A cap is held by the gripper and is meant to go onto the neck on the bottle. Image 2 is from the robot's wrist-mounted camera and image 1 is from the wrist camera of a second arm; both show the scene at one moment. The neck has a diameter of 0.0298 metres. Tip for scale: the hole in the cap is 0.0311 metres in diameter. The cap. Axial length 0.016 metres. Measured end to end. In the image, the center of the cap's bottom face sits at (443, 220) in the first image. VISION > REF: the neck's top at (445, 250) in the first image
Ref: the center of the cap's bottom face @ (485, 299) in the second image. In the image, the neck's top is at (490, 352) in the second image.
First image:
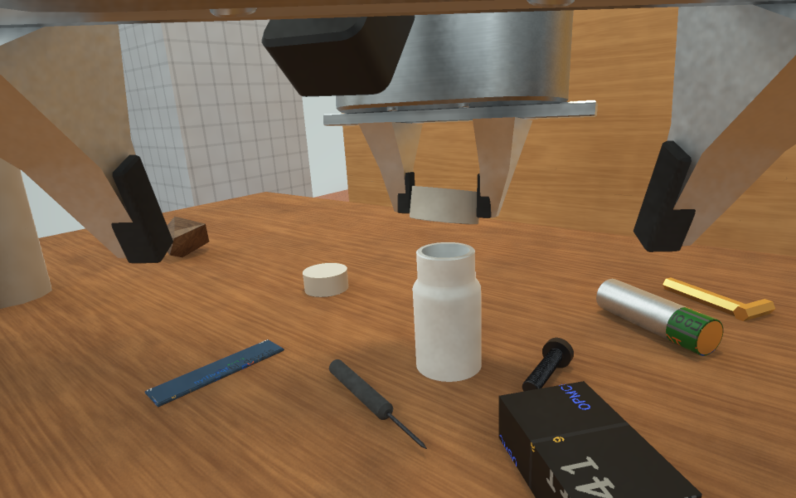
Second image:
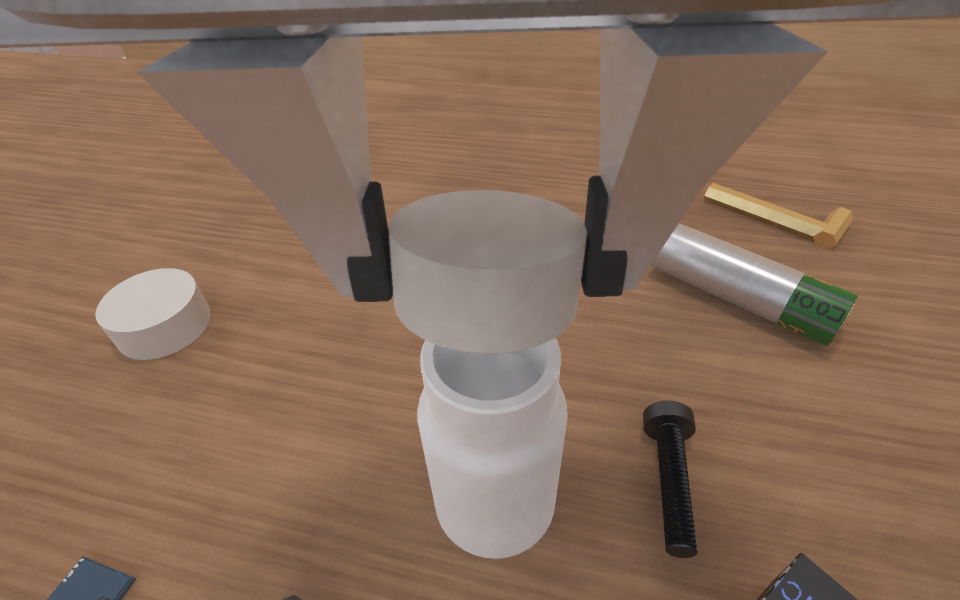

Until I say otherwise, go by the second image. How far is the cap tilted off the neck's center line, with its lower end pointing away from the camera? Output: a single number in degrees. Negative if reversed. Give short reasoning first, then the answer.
If it were straight, the cap would be seen about 46° from end-on
It's seen about 59° from end-on
Its rear end leans 59 - 46 = 13° away from the camera, so its lower end points toward the camera
So: -13

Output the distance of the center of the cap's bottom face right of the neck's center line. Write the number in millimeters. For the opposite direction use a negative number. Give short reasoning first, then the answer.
Lower end at (485, 299), neck at (490, 352)
Gap along the axis ≈ 15.4 mm
Pushed straight on, it lands at (487, 351)
Its miss has a component of 2.7 px left
Scale that way ≈ 4.73 px/mm
Offset = 2.7 / 4.73 = 0.6 mm
So: -0.6

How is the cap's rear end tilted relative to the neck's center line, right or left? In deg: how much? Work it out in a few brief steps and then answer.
Lower end at (485, 299)
10 mm back along its center line: (487, 252)
If it were straight, that would be at (484, 259)
The difference has a component of 3.1 px right
At about 5.55 px/mm, that's 3.1 / 5.55 = 0.6 mm
Its rear end leans asin(0.6 / 10) = 3° that way, so its lower end points left
So: right, 3°
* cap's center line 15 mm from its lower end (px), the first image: (446, 190)
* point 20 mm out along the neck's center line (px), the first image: (444, 211)
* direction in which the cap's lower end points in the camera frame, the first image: [-0.09, 0.99, 0.12]
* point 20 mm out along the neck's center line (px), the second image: (488, 282)
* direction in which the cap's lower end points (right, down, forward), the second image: [-0.02, 0.86, 0.50]
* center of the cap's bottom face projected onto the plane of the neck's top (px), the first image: (444, 250)

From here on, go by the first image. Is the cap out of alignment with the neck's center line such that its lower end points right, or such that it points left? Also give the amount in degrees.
left, 8°

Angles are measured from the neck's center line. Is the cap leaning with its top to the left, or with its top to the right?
Top to the right
